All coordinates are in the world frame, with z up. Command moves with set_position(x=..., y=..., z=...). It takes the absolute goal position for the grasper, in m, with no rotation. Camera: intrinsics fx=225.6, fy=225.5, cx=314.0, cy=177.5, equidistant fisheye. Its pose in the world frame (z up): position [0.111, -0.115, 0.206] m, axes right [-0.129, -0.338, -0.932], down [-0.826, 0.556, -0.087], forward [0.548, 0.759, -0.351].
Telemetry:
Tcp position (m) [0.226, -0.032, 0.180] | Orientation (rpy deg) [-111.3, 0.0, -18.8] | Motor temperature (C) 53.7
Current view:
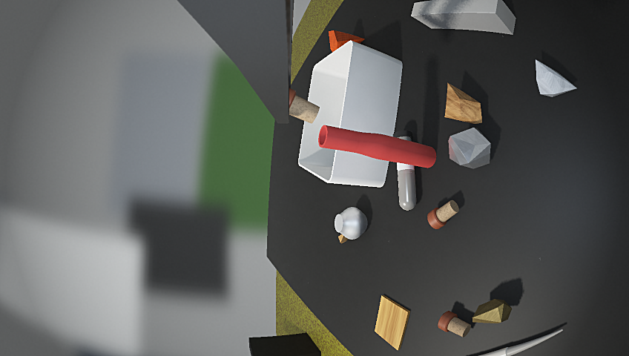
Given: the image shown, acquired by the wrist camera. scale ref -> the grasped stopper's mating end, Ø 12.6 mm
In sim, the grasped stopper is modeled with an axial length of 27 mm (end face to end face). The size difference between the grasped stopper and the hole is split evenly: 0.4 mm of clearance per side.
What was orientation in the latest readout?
[-111.3, 0.0, -18.8]
